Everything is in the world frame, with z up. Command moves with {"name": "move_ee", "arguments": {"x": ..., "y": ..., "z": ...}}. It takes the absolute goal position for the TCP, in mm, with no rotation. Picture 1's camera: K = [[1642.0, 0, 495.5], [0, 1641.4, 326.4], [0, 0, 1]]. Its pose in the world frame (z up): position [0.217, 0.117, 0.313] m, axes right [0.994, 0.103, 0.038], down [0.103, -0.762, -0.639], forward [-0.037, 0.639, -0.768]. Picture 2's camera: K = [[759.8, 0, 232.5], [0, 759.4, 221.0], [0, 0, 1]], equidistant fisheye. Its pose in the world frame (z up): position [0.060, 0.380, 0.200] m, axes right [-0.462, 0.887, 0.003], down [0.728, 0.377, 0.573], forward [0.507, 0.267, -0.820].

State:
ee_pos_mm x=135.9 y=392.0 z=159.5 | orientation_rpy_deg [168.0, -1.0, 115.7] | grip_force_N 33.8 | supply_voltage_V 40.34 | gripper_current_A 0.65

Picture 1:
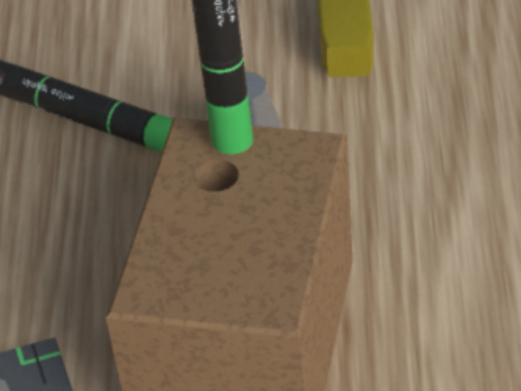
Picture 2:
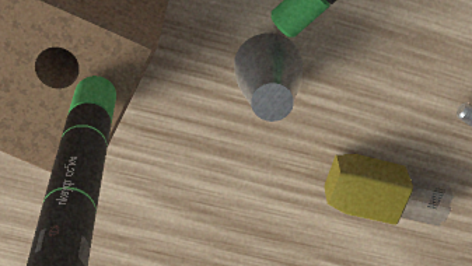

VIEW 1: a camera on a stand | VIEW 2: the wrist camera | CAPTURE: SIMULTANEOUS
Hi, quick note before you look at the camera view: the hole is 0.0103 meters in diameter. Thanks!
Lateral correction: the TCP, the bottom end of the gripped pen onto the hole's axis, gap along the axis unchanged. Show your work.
Now at x=135.9 y=392.0 z=159.5
Move by x=-1.7 y=-10.4 z=0.0
x: 135.9 - 1.7 = 134.2
y: 392.0 - 10.4 = 381.6
z: 159.5 + 0.0 = 159.5
Final answer: {"name": "move_ee", "arguments": {"x": 134.2, "y": 381.6, "z": 159.5}}

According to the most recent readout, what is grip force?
33.8 N
